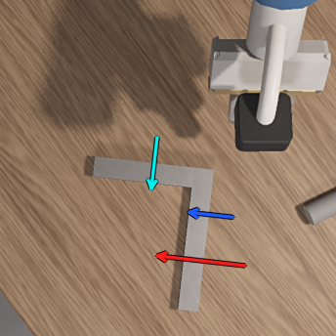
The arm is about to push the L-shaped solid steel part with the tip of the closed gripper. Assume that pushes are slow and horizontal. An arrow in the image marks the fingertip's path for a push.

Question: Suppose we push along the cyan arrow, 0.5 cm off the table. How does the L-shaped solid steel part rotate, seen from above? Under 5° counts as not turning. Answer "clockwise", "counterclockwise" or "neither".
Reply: counterclockwise
